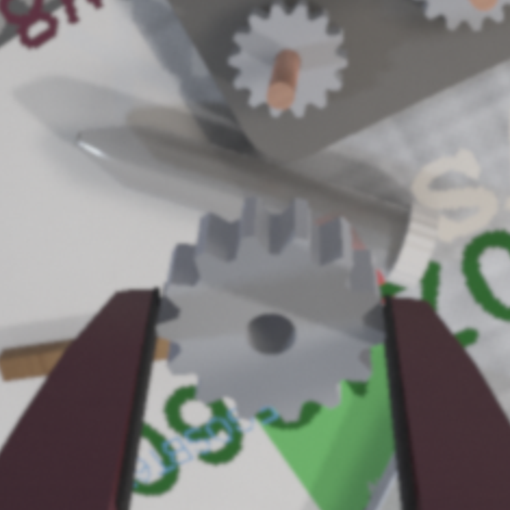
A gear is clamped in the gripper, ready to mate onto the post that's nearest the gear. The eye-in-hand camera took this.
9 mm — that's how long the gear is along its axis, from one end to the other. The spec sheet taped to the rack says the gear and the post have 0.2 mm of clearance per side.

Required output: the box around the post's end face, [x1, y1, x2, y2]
[266, 82, 294, 110]

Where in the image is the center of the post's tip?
(280, 96)

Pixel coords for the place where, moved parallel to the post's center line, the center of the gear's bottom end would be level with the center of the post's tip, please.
(299, 97)

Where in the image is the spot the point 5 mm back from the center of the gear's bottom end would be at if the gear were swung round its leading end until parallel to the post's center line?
(269, 308)

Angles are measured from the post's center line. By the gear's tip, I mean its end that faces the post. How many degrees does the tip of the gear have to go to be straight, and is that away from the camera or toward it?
8°, away from the camera

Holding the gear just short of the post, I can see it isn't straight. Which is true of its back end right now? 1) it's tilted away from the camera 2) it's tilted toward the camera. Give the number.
1

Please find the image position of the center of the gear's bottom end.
(272, 290)

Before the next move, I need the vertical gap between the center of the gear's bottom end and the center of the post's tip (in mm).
90.2

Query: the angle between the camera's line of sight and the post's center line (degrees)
15

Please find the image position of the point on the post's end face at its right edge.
(294, 98)
